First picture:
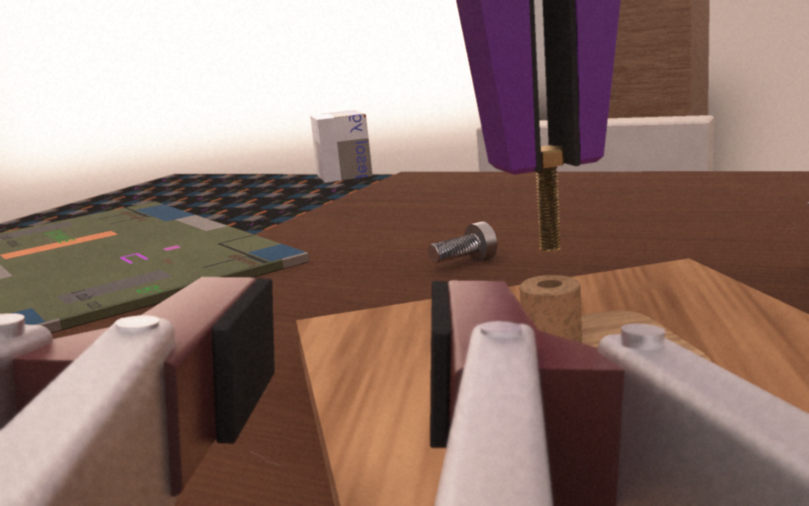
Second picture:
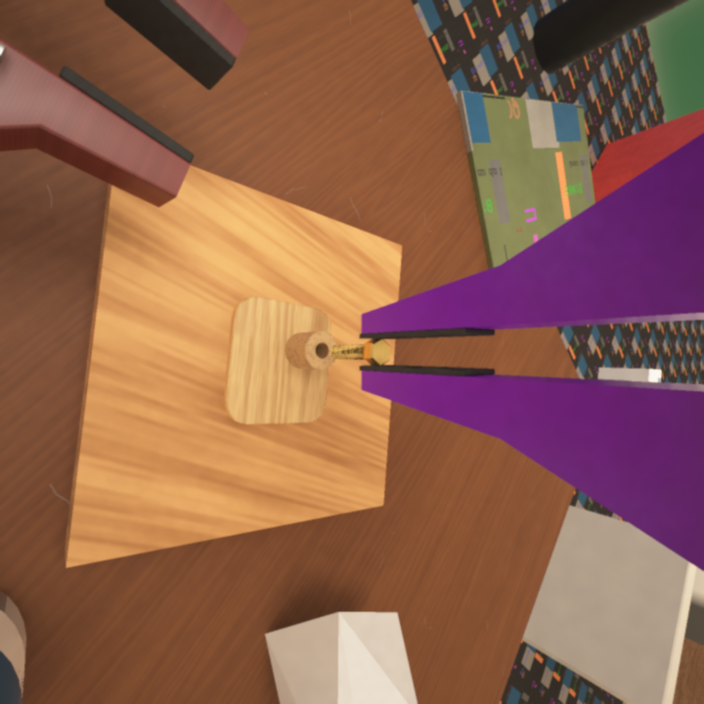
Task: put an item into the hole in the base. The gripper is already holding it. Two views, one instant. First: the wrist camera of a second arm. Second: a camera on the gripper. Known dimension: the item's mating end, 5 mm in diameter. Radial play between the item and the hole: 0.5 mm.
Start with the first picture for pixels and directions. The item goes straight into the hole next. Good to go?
Yes. It's lined up and straight, so push it straight in.
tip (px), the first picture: [550, 248]
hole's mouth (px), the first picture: [549, 283]
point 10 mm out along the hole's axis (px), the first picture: [547, 243]
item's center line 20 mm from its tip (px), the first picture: [546, 164]
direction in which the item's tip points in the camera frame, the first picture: [0.09, 0.96, 0.27]
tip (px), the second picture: [335, 352]
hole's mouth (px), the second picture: [322, 350]
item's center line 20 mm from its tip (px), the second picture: [373, 352]
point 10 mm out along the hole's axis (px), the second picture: [338, 350]
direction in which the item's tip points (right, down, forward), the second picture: [-0.62, 0.00, 0.78]
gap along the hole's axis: 8 mm
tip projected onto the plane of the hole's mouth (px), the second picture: [322, 352]
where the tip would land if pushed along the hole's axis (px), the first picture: [551, 283]
